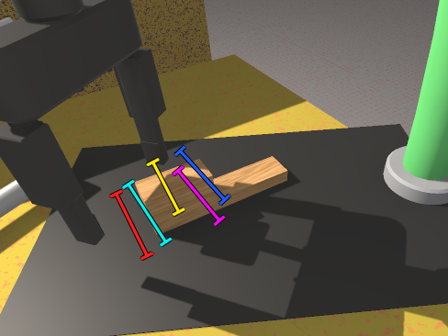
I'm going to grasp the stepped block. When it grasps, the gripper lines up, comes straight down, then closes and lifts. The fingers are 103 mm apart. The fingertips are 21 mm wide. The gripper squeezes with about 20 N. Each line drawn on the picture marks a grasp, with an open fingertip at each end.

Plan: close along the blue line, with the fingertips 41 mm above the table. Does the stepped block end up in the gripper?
Yes.
